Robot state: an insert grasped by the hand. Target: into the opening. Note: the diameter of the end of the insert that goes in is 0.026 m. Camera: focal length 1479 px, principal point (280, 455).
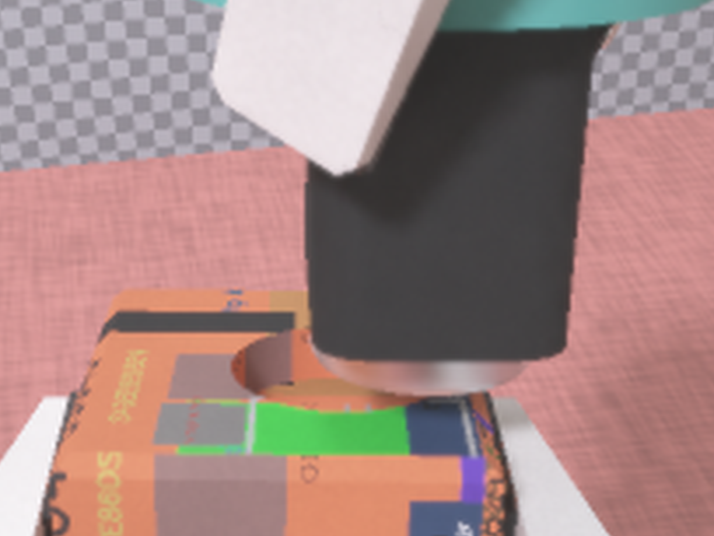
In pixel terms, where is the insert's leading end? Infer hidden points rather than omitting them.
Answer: (422, 351)

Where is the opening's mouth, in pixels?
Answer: (340, 366)

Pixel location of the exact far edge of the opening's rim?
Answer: (344, 326)

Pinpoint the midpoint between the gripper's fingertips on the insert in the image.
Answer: (432, 74)

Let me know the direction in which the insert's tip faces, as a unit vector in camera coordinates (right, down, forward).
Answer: [0.00, 0.90, 0.45]

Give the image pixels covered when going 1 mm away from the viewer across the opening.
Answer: 3.2

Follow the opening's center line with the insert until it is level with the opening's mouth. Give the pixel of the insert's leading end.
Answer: (420, 395)

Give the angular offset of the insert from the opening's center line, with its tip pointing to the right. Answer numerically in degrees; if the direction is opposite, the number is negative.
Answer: 0

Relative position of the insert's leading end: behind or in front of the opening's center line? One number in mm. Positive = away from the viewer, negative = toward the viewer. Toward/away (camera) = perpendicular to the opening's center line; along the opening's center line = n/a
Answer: -8

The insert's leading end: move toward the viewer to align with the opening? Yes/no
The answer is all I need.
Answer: No

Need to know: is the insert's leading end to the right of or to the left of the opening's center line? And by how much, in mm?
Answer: Right, 10 mm

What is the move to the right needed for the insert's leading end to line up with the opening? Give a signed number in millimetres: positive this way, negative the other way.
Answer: -10

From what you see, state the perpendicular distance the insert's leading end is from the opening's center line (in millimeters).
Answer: 13 mm
